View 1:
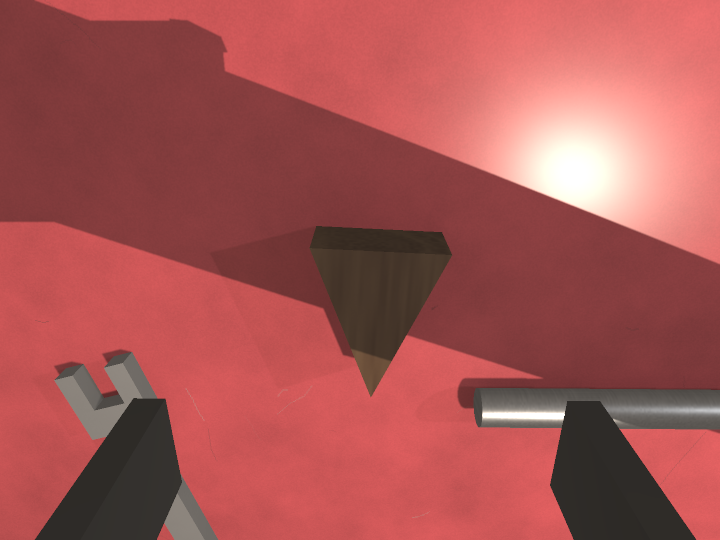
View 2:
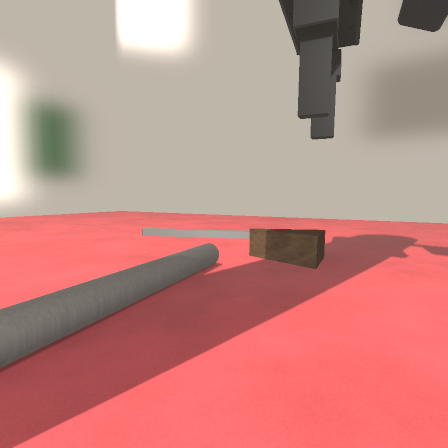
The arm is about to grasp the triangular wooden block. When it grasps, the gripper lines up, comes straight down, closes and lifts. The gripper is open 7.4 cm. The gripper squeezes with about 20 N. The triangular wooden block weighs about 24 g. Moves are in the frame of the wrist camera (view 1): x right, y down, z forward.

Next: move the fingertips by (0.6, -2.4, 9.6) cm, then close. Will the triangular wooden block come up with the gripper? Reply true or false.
true
